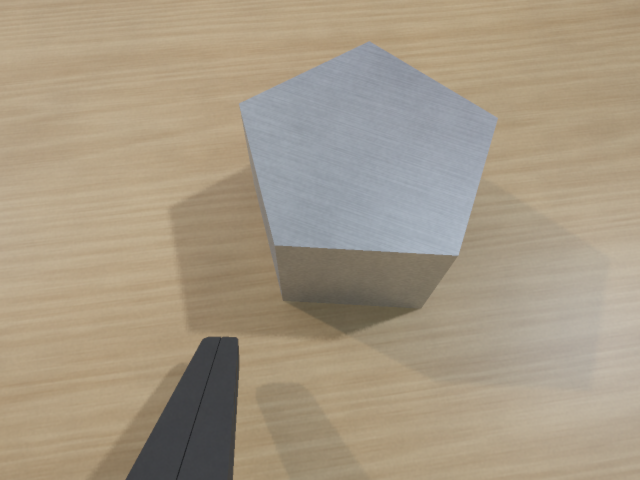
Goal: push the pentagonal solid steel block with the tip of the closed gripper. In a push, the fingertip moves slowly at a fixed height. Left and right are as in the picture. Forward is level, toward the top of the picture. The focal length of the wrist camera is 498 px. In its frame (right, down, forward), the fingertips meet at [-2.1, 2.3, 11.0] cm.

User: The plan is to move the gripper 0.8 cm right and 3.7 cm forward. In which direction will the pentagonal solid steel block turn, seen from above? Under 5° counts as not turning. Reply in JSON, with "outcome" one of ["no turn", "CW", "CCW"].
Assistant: {"outcome": "CW"}

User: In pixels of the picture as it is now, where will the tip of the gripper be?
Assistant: [264, 201]

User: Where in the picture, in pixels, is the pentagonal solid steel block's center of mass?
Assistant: [360, 187]
